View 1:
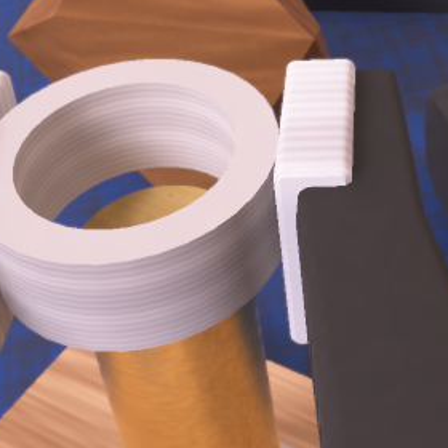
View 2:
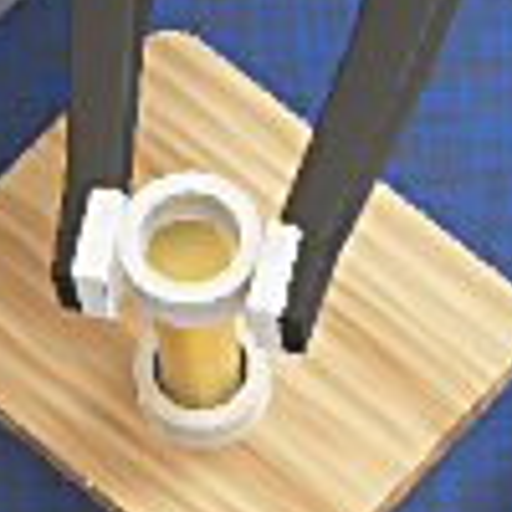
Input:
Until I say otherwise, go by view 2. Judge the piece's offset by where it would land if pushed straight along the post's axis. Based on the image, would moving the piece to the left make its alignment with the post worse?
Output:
No
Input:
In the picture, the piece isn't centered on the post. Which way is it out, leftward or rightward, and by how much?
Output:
Rightward, 0.8 mm
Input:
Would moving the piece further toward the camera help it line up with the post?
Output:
No
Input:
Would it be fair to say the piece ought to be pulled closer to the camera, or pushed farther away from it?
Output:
pushed
